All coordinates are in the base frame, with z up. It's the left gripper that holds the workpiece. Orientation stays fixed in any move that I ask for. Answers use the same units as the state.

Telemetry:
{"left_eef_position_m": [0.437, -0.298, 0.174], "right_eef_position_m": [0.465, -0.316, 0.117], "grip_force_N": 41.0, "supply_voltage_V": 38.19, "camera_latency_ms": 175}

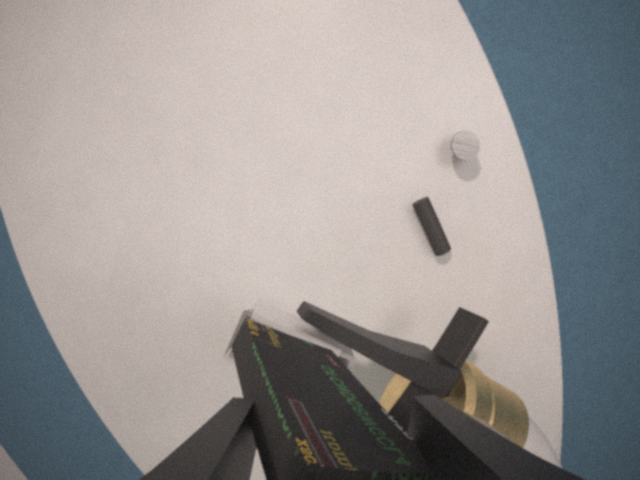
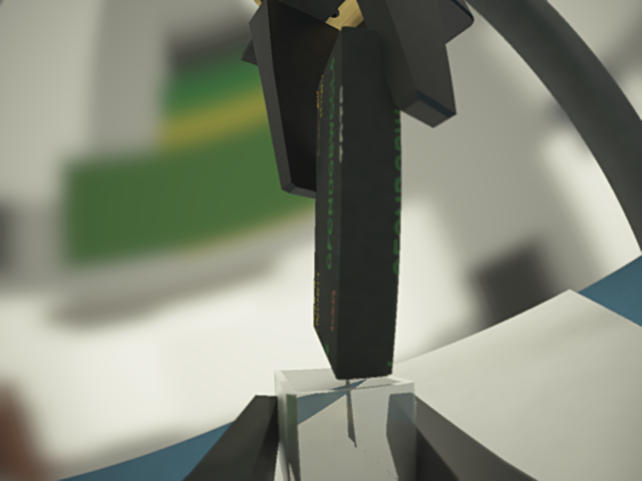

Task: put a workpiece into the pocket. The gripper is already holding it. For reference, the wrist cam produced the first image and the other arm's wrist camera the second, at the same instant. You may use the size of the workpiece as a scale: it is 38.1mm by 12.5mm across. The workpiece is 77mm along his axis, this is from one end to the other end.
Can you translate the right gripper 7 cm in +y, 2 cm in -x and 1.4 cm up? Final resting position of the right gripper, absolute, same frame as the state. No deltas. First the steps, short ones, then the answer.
Now at [0.465, -0.316, 0.117]
Move by [-0.020, 0.070, 0.014]
x: 0.465 - 0.020 = 0.445
y: -0.316 + 0.070 = -0.246
z: 0.117 + 0.014 = 0.131
Answer: [0.445, -0.246, 0.131]

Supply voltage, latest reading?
38.19 V
